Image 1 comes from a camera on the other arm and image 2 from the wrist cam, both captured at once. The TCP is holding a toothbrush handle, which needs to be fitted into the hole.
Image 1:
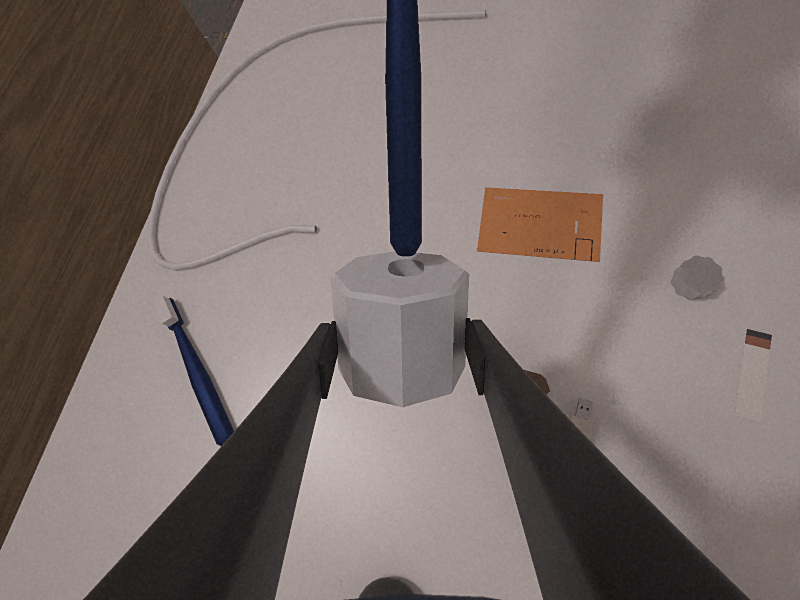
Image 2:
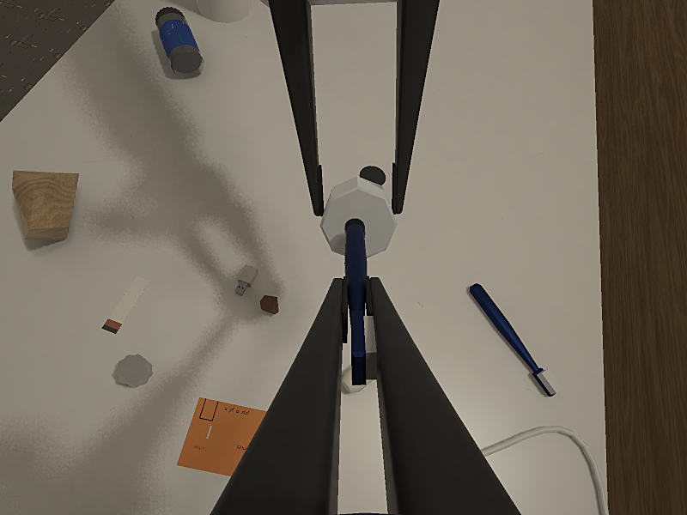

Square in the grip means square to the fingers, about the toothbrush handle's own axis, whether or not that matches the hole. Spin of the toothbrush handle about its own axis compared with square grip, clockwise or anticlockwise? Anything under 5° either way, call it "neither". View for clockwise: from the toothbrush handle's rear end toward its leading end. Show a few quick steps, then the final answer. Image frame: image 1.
Across its leading end, its midline runs from [396, 252] to [415, 252]
Square in the fingers, that would run from [396, 252] to [415, 252]
So it's rolled about 0°
Answer: neither
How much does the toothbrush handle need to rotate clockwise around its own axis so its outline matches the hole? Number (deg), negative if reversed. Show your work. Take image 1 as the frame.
Across its leading end, its midline runs from [396, 252] to [415, 252]
Matched to the hole, that would run from [396, 252] to [415, 252]
So it's rolled about 0°
Answer: 0
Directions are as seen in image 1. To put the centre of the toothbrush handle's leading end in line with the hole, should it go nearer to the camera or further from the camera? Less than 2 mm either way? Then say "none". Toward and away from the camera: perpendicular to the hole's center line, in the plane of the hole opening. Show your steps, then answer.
Image 1: leading end at [406, 252], hole at [406, 267]
Image 2: leading end at [354, 234], hole at [354, 231]
Let g be the gap along the axis, d the offset away from image 1's camera, and s the offset to the right in image 1
s ≈ 0.0 mm
In image 1 it looks 4.9 mm out along the axis: 0.94 g + 0.35 d = 4.9
In image 2 it looks 1.5 mm out along the axis: 0.29 g + 0.96 d - 0.02 s = 1.5
Solving: g = 5.2 mm, d = 0.0 mm
Answer: none
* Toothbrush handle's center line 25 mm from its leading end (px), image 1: [404, 174]
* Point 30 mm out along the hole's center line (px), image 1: [404, 175]
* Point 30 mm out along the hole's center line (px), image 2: [355, 248]
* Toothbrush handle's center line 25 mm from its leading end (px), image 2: [355, 248]
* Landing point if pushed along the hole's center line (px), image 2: [354, 231]
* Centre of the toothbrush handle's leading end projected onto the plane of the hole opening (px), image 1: [406, 267]
